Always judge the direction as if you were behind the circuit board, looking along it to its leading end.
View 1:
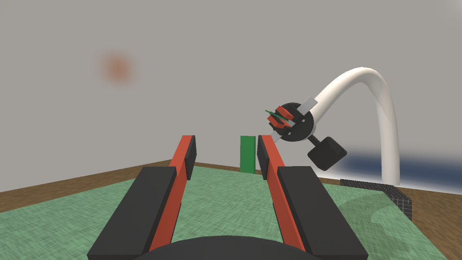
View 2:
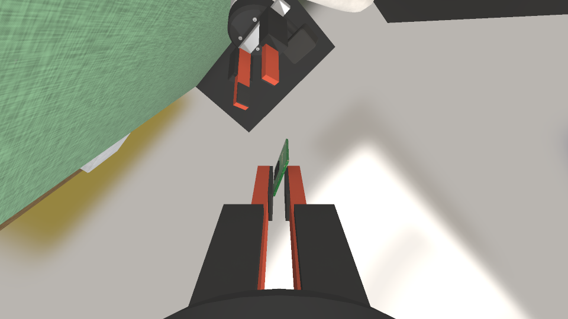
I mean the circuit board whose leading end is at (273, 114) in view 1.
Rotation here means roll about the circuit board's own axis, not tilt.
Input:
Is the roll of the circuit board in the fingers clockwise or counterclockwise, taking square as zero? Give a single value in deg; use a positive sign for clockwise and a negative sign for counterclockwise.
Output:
19
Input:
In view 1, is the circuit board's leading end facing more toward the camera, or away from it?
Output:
Toward
